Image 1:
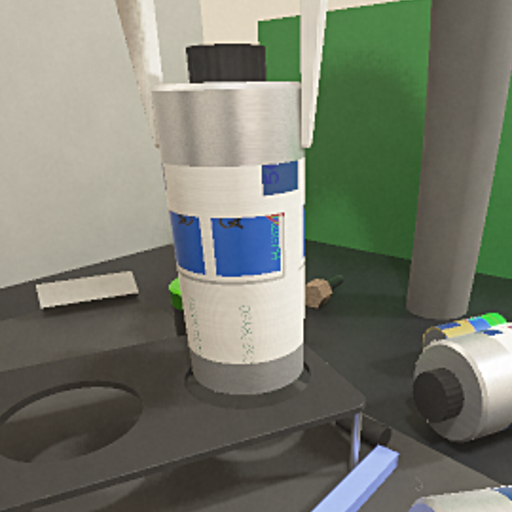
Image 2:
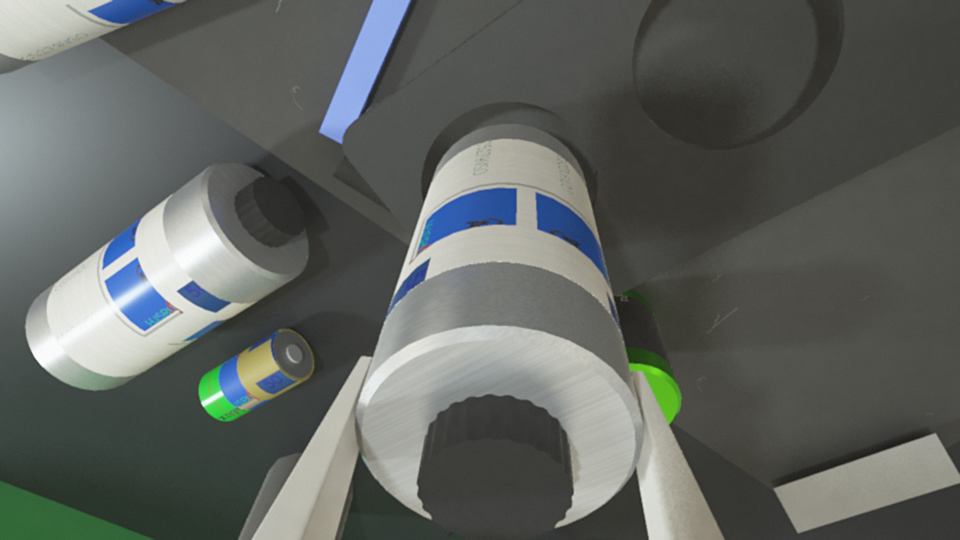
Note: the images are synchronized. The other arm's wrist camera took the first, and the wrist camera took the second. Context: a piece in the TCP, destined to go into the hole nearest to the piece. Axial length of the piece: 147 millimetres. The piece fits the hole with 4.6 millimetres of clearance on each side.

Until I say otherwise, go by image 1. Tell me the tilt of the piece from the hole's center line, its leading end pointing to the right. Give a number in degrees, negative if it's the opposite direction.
0.0
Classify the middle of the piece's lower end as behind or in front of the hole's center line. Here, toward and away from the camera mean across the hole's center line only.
Behind
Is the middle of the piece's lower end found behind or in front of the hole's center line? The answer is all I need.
Behind
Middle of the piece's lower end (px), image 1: (248, 368)
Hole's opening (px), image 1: (247, 374)
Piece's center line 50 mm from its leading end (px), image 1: (242, 284)
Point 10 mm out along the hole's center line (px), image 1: (246, 359)
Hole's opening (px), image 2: (508, 189)
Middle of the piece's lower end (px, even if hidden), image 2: (508, 198)
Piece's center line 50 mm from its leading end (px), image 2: (505, 257)
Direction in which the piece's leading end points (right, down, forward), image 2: [0.06, -0.51, 0.86]
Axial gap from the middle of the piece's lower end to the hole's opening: 2 mm
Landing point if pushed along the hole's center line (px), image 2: (508, 195)
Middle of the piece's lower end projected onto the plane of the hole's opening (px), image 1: (249, 372)
